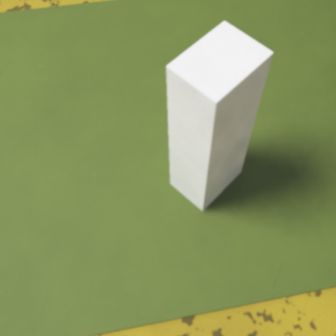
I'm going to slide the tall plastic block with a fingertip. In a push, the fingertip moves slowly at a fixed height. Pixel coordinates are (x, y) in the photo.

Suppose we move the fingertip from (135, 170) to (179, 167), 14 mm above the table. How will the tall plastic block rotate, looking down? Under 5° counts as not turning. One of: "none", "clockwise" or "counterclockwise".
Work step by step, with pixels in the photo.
In the photo, it goes mostly right.
The center of mass is at (211, 130). Projected to the push's height, it's at (207, 164).
The push's line passes through the center of mass.
Pushing right, through the center of mass, slides it with almost no turn.
Answer: none
